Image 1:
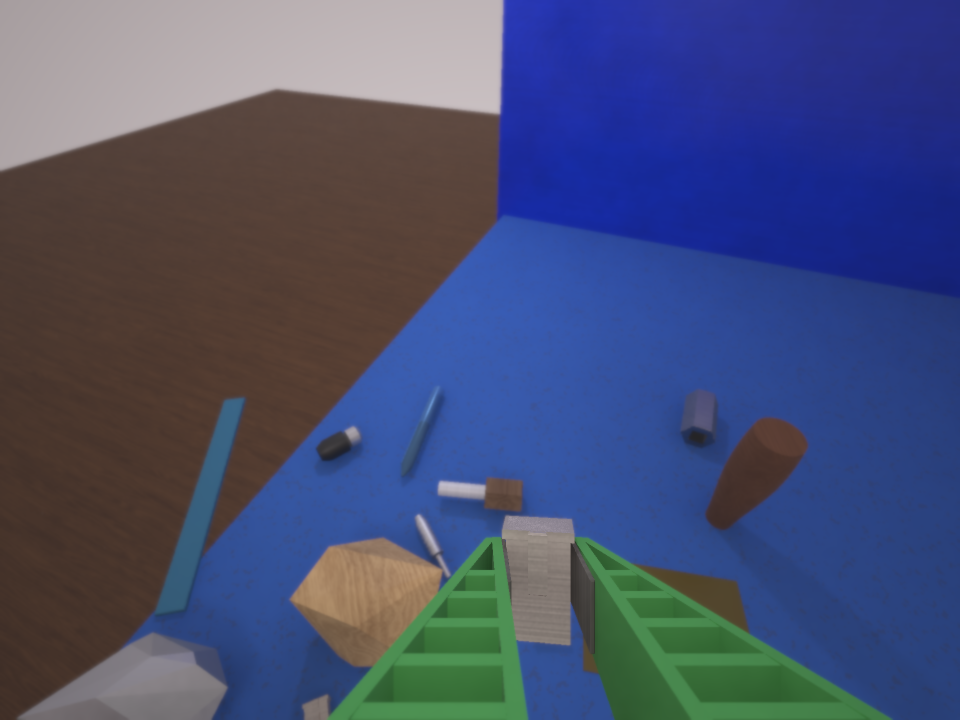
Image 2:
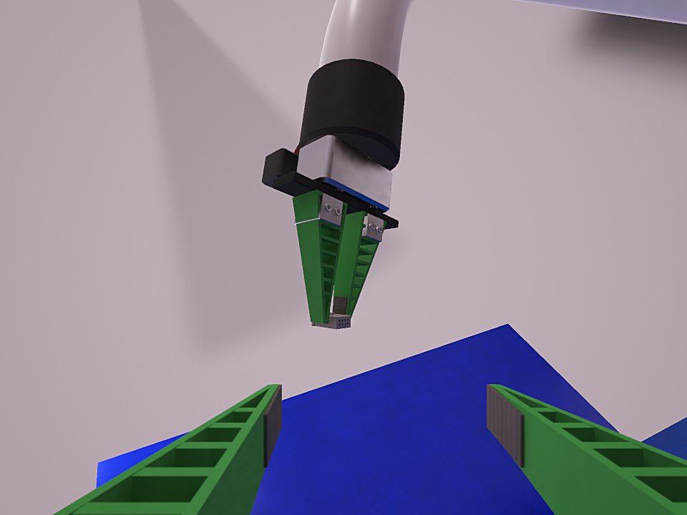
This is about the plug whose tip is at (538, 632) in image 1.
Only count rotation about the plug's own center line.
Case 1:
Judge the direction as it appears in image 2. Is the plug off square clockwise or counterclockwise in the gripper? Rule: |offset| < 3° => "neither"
Counterclockwise
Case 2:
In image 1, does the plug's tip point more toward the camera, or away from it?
Away
